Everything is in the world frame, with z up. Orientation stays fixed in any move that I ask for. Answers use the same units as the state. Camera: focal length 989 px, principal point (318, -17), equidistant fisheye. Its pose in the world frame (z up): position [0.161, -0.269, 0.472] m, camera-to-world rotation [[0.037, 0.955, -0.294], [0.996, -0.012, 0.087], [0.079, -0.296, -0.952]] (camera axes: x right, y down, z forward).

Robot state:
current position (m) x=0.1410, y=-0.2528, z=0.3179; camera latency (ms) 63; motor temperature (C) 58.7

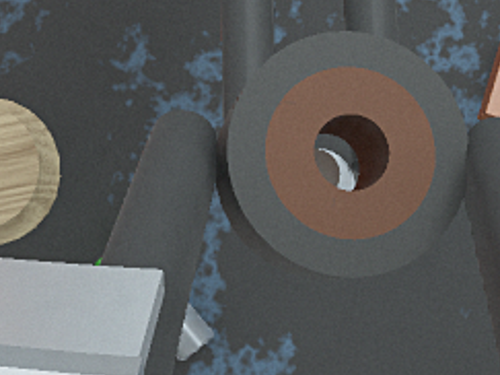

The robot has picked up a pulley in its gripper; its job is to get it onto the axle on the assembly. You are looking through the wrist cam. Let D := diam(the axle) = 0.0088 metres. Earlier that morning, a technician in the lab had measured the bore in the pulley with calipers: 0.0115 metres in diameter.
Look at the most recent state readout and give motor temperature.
58.7 C
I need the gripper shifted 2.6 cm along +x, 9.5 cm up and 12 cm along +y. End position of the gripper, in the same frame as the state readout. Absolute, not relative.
x=0.1670, y=-0.1328, z=0.4129
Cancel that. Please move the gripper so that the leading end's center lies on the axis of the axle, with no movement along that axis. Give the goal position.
x=0.1411, y=-0.2546, z=0.3177
